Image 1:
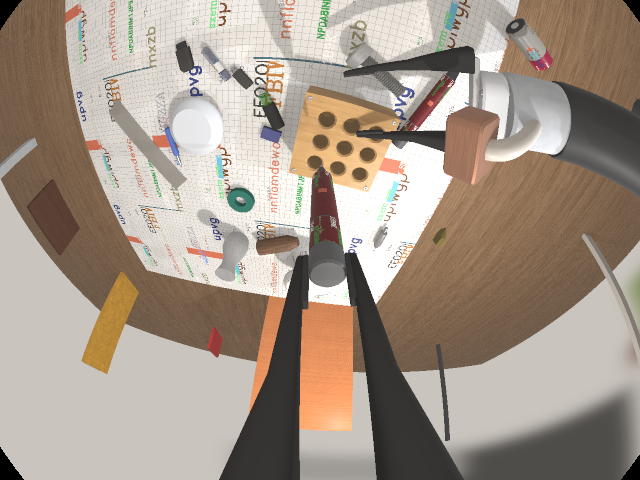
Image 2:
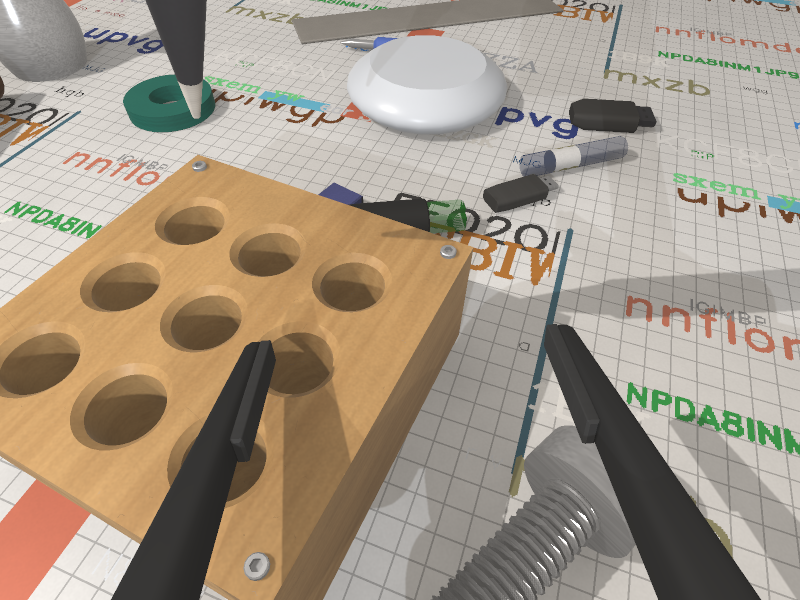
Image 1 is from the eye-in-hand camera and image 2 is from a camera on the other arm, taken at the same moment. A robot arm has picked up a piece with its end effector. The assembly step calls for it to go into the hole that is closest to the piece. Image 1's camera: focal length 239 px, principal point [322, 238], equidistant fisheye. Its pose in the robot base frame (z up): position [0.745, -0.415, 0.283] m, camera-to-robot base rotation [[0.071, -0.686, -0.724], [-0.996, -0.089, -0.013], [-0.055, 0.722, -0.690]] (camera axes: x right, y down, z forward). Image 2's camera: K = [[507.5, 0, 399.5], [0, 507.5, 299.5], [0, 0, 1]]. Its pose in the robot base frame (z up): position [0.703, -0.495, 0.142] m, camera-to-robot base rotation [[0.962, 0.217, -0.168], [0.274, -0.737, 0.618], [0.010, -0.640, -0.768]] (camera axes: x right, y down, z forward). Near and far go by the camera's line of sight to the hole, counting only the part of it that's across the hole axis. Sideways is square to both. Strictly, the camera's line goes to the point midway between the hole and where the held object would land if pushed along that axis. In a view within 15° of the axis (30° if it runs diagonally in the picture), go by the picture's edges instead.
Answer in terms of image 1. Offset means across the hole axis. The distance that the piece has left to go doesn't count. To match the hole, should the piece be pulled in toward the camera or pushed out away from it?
Pulled in
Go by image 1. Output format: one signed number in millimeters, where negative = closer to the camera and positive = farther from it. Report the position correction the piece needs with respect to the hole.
-5.9
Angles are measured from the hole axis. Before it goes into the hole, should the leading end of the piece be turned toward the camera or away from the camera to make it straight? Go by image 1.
toward
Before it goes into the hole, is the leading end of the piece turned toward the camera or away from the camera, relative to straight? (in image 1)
away
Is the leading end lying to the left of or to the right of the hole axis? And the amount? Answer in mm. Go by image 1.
4.5 mm right
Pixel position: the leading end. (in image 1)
[321, 165]
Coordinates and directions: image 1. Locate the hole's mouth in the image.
[320, 142]
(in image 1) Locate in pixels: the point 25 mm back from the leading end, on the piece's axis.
[321, 174]
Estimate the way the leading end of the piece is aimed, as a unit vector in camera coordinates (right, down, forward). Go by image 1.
[-0.02, -0.57, 0.82]
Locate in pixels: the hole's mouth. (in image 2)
[268, 248]
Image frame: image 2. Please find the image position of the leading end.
[196, 116]
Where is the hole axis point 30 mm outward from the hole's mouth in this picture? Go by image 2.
[244, 156]
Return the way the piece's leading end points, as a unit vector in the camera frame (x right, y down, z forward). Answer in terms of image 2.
[-0.19, 0.54, 0.82]
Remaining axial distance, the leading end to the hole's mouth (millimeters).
41.7 mm
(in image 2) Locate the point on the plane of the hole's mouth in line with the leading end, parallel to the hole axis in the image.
[241, 254]
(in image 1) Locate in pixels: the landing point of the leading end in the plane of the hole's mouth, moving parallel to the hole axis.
[323, 147]
